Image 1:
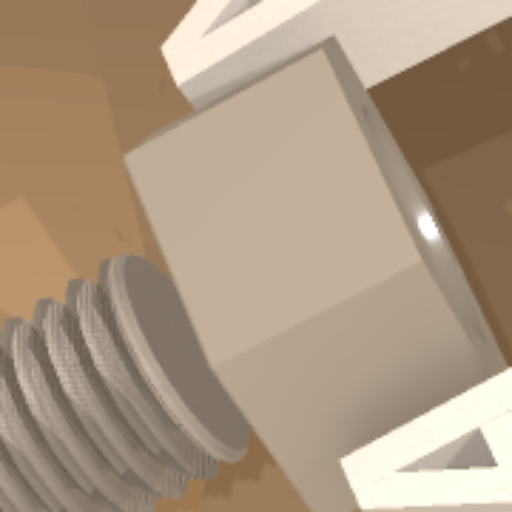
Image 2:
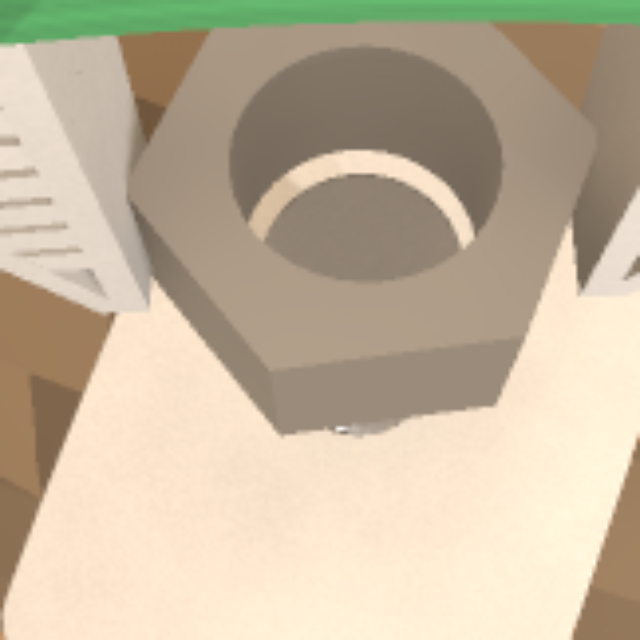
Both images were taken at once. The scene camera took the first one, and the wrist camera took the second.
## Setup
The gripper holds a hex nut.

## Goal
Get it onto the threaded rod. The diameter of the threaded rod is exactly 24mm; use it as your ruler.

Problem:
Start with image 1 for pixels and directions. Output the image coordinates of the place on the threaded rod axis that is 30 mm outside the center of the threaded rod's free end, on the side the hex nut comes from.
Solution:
(455, 192)
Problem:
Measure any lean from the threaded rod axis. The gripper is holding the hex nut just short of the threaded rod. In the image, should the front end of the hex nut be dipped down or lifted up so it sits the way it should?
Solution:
down
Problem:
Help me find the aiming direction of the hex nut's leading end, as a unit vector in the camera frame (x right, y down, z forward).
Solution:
[-0.87, 0.44, 0.22]
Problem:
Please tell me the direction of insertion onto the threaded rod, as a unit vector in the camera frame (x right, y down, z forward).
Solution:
[-0.82, 0.49, 0.29]
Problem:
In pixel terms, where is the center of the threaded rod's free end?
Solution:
(187, 352)
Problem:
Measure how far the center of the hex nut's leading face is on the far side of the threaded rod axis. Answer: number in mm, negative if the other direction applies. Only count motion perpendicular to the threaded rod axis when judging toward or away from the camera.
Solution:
0
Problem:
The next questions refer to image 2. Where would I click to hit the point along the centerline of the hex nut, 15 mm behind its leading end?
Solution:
(364, 185)
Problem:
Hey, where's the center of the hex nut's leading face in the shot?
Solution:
(360, 251)
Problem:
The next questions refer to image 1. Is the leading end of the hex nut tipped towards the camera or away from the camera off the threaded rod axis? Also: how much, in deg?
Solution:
4 deg towards
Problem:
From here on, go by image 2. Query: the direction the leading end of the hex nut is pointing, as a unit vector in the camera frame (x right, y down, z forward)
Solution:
[-0.08, 0.21, 0.97]
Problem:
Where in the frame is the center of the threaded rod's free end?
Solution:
(361, 265)
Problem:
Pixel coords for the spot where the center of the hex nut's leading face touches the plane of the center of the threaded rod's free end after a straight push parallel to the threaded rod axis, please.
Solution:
(359, 267)
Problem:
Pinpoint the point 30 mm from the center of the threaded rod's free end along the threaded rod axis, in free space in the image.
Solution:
(366, 156)
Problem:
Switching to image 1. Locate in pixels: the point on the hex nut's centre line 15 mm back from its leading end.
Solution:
(372, 249)
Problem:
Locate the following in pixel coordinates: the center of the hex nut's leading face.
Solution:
(233, 321)
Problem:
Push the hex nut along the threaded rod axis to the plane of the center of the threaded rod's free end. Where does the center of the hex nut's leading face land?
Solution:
(186, 349)
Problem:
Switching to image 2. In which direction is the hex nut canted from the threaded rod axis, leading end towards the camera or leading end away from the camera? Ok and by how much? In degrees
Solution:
6 deg towards
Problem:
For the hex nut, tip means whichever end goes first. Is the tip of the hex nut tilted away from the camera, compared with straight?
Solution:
No
